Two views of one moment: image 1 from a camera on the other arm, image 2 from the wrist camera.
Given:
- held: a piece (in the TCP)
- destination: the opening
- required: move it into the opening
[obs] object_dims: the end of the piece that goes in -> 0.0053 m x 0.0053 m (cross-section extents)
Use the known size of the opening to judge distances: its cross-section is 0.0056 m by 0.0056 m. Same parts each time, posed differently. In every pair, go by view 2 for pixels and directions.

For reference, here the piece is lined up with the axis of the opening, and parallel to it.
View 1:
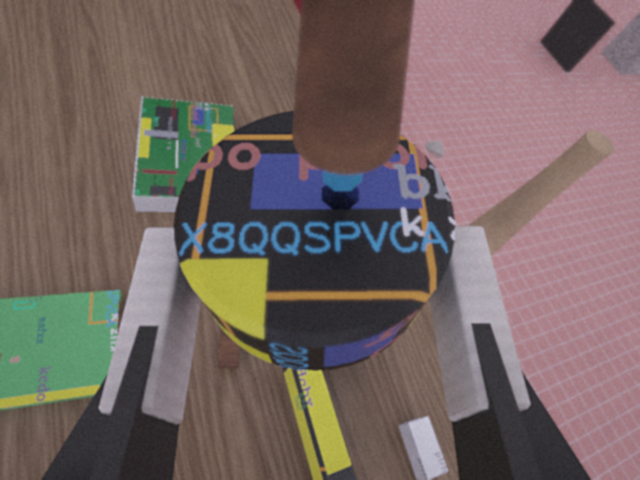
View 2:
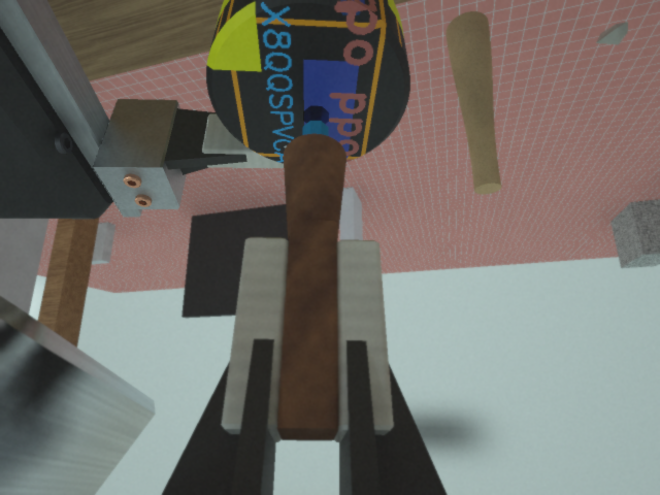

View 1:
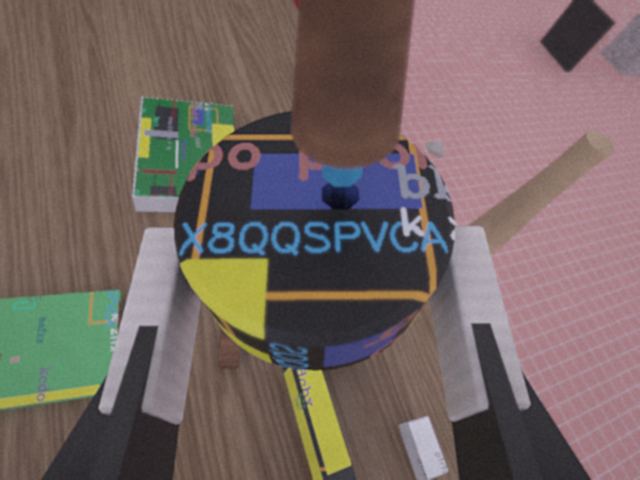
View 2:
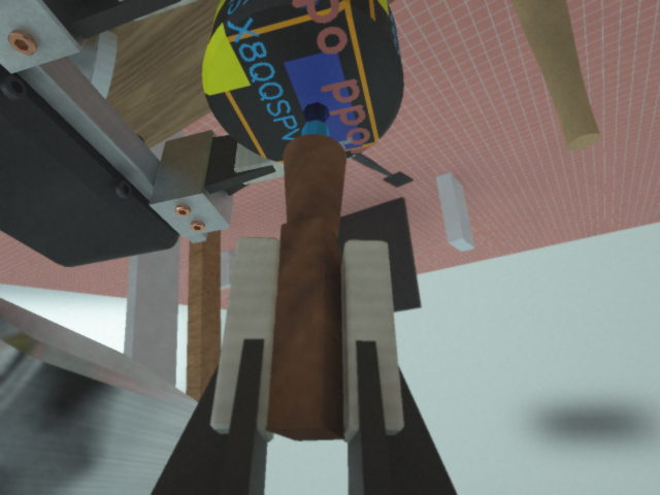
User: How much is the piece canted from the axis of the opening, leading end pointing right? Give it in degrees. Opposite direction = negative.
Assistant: 0

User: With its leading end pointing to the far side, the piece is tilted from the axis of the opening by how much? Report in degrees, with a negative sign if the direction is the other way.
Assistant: 0

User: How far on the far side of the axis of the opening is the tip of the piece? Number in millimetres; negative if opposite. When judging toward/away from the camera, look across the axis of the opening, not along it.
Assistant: -0.1
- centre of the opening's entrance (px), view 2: [316, 113]
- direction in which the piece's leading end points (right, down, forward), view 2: [0.00, -0.85, 0.52]

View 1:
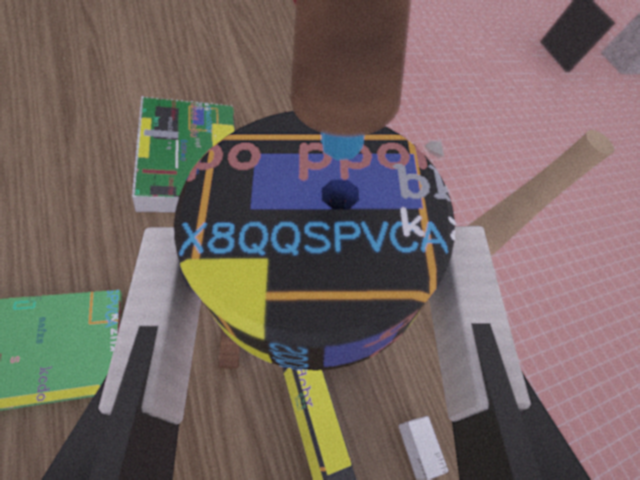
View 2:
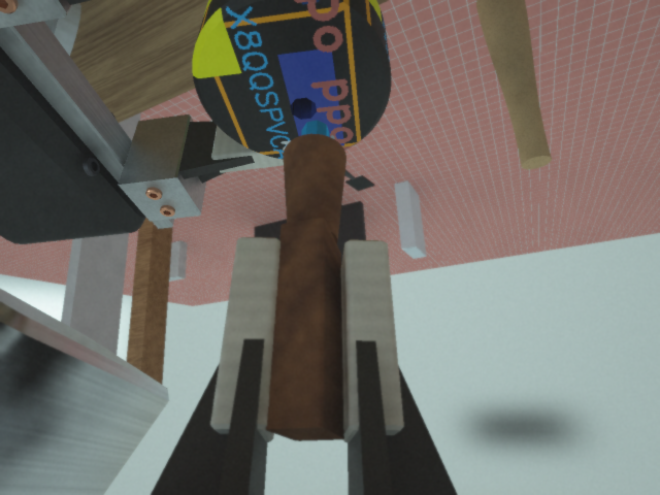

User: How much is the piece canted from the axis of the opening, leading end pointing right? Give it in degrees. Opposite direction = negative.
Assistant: 0

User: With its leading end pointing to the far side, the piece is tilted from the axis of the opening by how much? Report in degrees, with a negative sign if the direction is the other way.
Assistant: 0

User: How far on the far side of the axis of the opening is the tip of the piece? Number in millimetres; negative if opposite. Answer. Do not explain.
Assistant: -0.7
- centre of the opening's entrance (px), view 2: [303, 108]
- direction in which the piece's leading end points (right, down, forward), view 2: [0.00, -0.85, 0.52]

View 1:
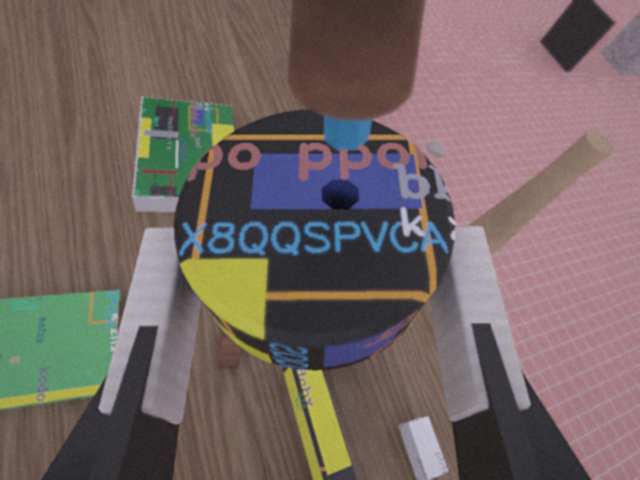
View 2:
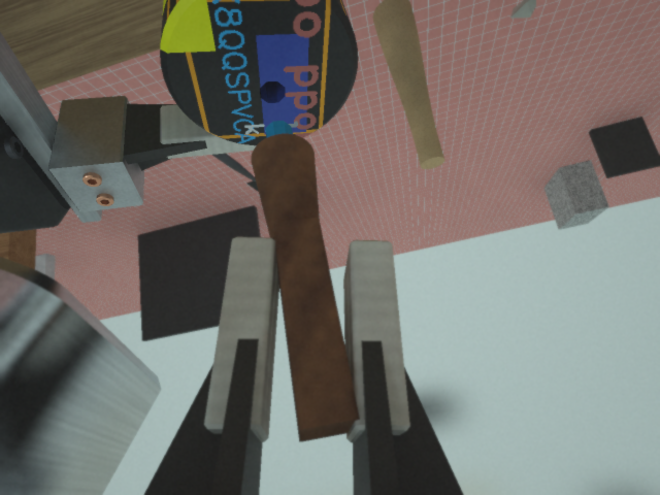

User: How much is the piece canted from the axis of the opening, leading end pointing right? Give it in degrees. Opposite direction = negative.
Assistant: 0

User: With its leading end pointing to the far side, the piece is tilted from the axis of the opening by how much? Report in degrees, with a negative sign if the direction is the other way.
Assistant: 0

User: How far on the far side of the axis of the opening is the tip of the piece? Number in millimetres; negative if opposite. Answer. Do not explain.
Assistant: 0.0
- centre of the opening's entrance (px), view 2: [272, 92]
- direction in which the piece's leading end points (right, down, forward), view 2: [-0.18, -0.84, 0.51]
